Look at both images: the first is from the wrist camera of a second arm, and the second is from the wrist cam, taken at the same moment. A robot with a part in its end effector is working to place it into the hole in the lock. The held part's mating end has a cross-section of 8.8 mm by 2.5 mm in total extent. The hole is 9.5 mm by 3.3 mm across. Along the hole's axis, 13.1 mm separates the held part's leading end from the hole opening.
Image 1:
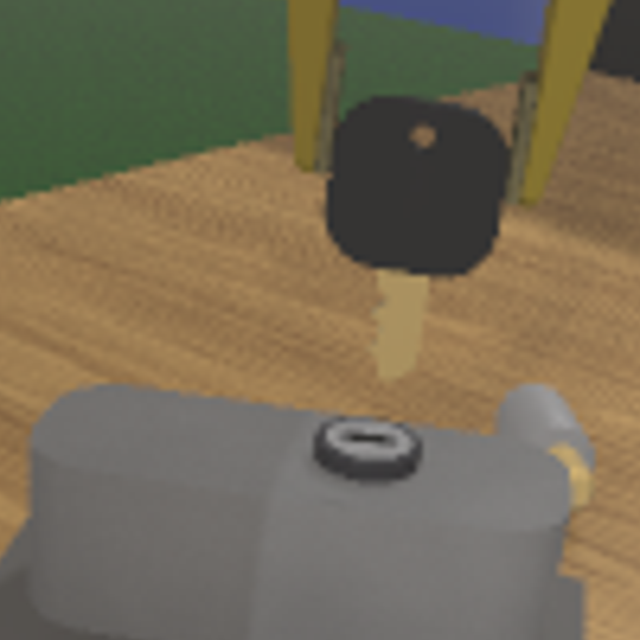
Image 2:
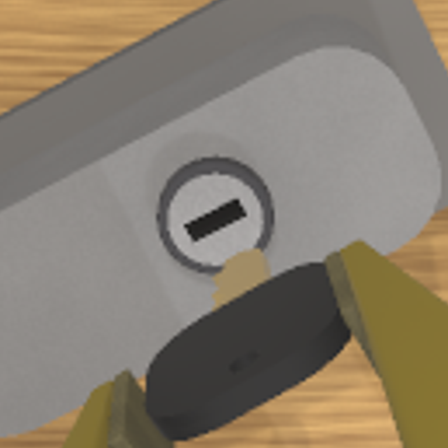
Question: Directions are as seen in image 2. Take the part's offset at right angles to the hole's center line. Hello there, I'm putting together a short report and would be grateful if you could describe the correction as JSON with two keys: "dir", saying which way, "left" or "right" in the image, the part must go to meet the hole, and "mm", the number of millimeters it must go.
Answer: {"dir": "left", "mm": 3.4}
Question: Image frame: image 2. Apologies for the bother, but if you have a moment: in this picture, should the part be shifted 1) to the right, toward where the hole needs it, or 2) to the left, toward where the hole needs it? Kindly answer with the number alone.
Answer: 2
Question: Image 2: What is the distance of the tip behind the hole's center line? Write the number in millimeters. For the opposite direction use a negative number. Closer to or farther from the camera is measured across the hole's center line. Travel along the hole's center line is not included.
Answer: 2.3
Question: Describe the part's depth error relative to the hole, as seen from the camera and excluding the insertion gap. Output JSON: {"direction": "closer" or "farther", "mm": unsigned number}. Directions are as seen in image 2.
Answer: {"direction": "farther", "mm": 2.3}
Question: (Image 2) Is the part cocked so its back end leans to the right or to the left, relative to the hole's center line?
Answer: right
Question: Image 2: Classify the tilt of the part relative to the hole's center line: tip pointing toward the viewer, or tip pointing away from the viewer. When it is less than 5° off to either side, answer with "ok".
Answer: ok
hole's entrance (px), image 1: (369, 438)
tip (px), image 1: (386, 376)
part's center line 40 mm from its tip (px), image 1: (423, 138)
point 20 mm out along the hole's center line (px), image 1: (381, 327)
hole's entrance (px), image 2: (215, 220)
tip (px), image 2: (237, 263)
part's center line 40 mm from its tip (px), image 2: (251, 372)
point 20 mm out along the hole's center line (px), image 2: (213, 264)
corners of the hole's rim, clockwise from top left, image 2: (183, 224), (237, 197), (247, 215), (193, 242)
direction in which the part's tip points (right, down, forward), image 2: [-0.06, -0.31, 0.95]
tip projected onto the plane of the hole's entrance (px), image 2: (237, 234)
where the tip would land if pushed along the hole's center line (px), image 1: (377, 449)
